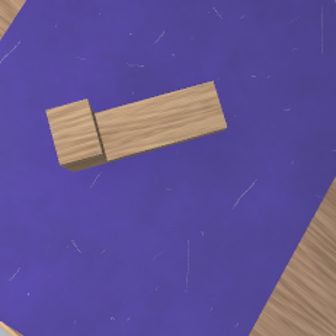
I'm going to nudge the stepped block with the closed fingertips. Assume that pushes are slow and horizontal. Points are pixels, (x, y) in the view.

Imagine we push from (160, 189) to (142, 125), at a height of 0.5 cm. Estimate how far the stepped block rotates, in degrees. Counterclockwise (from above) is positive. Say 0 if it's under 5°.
36

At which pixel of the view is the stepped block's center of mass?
(117, 131)

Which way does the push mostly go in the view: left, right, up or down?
up
